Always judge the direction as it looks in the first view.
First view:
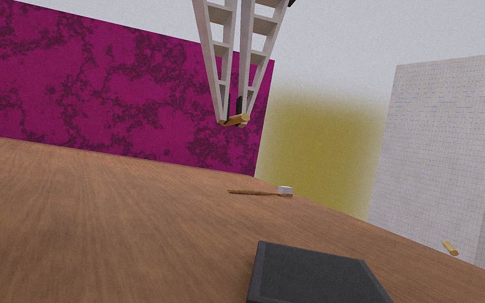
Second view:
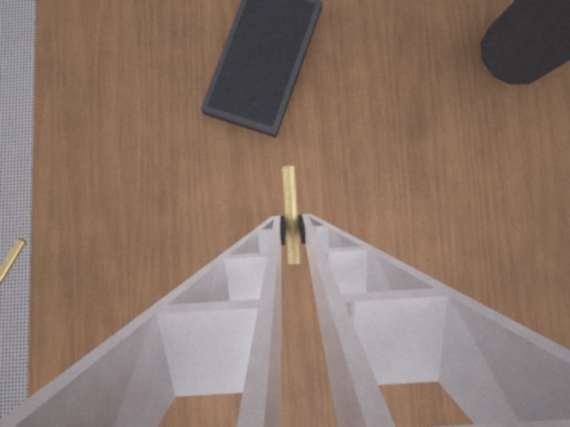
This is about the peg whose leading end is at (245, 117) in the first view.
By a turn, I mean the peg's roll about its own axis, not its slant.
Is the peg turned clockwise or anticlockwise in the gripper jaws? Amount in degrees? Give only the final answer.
11.8° clockwise
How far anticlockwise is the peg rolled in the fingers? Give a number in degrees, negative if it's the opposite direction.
-11.8
